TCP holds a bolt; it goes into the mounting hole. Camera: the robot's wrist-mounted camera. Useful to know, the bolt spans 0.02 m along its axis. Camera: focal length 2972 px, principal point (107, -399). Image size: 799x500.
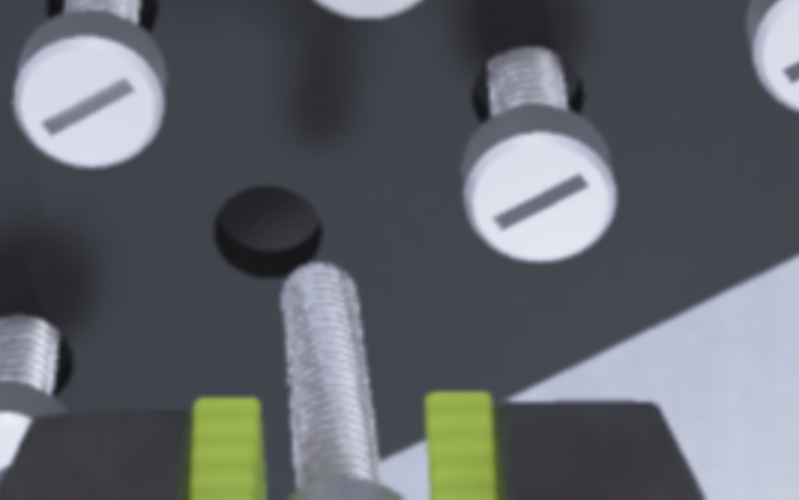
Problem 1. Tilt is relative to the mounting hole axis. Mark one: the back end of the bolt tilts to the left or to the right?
right
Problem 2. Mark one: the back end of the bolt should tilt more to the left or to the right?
left
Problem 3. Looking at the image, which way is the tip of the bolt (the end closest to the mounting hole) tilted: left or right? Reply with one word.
left
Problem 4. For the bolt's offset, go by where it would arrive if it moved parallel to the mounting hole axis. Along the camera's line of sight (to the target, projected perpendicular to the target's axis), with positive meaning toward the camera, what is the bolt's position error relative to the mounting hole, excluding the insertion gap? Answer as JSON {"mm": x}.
{"mm": 1.4}
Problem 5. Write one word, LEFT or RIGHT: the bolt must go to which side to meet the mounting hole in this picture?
LEFT
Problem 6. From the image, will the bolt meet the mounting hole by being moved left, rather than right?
Yes
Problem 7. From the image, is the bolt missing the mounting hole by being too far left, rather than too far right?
No
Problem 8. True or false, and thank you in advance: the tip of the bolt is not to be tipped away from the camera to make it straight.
True
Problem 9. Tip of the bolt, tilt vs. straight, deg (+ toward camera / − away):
-6°
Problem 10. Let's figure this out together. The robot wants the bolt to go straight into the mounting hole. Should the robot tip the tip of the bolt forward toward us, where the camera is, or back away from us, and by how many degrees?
Forward toward us, 6 degrees.
